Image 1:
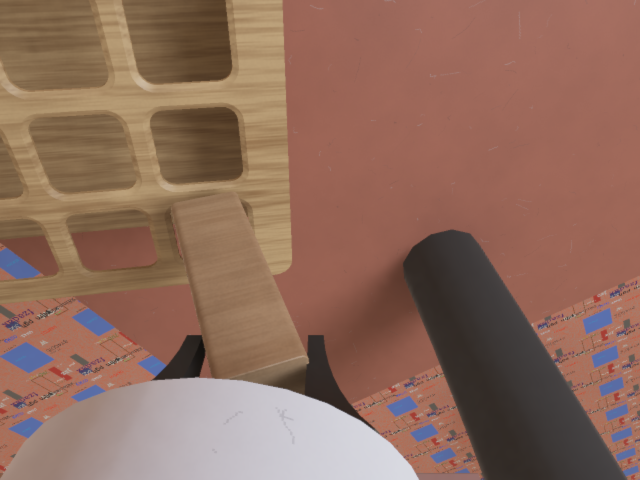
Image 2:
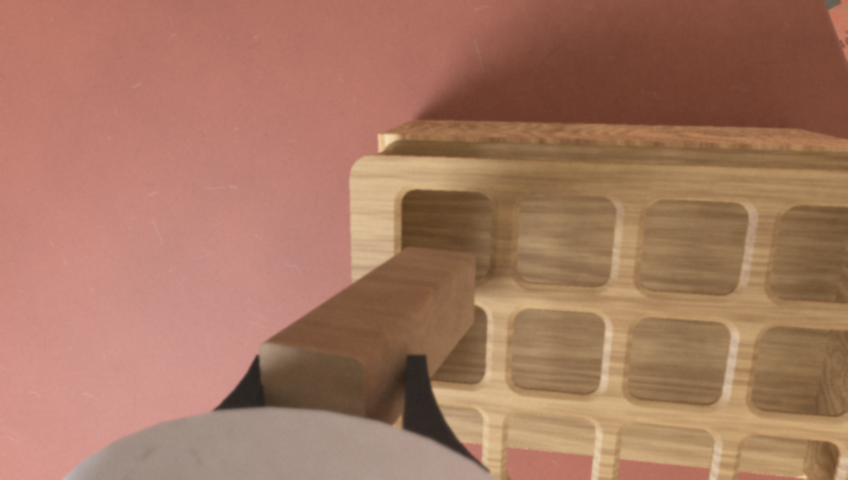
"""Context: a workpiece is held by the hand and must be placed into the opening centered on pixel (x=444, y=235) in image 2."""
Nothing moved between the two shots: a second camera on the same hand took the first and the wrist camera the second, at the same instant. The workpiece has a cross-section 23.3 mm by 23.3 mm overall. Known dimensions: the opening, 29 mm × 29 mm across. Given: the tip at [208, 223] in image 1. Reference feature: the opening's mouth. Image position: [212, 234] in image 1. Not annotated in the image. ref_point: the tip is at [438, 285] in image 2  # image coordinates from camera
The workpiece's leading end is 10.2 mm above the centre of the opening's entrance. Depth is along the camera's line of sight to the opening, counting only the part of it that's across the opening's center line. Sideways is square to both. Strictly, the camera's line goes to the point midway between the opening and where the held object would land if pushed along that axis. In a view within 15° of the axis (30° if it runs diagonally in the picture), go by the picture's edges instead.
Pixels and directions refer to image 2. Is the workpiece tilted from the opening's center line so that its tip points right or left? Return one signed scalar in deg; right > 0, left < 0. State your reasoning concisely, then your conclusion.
Tip at [438, 285]
50 mm back along its center line: [368, 351]
If it were straight, that would be at [407, 357]
The difference has a component of 38.2 px left
At about 4.29 px/mm, that's 38.2 / 4.29 = 8.9 mm
Its back end leans asin(8.9 / 50) = 10° that way, so its tip points right
=> 10
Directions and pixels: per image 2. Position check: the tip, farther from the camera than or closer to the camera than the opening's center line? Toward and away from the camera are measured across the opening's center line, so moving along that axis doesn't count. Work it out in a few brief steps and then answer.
Image 2: tip at [438, 285], opening at [444, 235]
Image 1: tip at [208, 223], opening at [212, 234]
Let g be the gap along the axis, d the offset away from image 2's camera, and s the offset to the right in image 2
s ≈ 5.0 mm
In image 2 it looks 14.5 mm out along the axis: 0.29 g + 0.96 d - 0.04 s = 14.5
In image 1 it looks -4.2 mm out along the axis: 0.61 g - 0.76 d - 0.22 s = -4.2
Solving: g = 10.2 mm, d = 12.2 mm
=> Farther
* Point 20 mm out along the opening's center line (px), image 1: [212, 268]
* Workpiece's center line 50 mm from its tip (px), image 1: [241, 322]
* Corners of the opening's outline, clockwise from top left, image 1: [167, 207], [246, 201], [252, 258], [181, 266]
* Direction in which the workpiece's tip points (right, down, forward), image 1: [-0.35, -0.60, 0.72]
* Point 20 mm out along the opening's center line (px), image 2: [435, 253]
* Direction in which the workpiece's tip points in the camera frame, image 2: [0.35, -0.24, 0.90]
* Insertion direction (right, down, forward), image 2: [0.17, -0.26, 0.95]
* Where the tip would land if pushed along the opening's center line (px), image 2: [443, 275]
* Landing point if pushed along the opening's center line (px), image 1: [208, 207]
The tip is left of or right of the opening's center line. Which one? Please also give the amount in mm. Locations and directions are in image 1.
Left, 1.4 mm
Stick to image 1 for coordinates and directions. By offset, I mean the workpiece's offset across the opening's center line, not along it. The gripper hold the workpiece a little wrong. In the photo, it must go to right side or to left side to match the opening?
Right side
